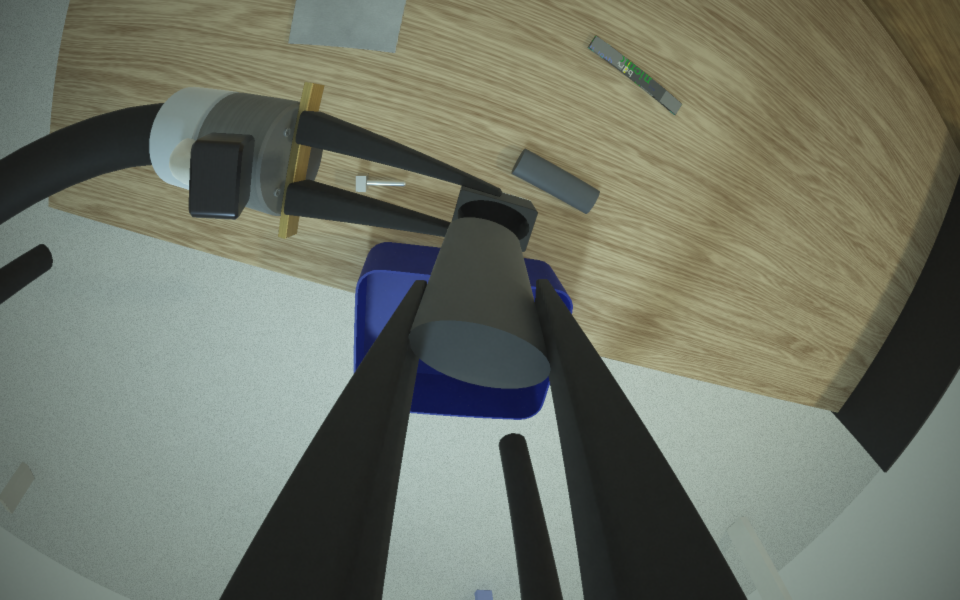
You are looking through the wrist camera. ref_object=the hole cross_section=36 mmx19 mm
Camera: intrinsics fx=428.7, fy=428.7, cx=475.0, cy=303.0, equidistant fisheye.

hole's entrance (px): [493, 221]
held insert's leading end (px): [484, 236]
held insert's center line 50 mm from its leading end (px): [483, 276]
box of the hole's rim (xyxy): [457, 200, 529, 242]
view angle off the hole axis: 13.1°
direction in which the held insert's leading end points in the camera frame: [0.03, -0.40, 0.92]
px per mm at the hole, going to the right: 2.1
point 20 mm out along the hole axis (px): [495, 231]
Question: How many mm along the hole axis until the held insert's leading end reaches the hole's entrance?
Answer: Can't tell exactly when looking along the axis: roughly 21 to 43 mm. A look from the side would settle it.
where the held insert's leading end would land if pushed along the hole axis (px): [483, 222]
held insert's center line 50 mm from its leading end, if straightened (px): [485, 277]
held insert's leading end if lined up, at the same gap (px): [495, 234]
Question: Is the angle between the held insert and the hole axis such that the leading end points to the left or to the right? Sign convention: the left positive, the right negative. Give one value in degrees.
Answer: -1.0
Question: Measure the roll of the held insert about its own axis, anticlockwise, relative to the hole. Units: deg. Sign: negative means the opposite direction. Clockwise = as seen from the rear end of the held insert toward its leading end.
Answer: -0.8
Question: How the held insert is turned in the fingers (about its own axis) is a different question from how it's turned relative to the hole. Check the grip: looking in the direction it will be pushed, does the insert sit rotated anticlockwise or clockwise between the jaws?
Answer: It sits rotated clockwise between the jaws.
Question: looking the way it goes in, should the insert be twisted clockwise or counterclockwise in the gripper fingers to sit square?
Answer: counterclockwise
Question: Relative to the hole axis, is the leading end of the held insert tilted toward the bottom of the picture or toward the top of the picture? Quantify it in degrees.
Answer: down, 0.3°
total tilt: 1.1°
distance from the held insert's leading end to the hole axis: 4.7 mm
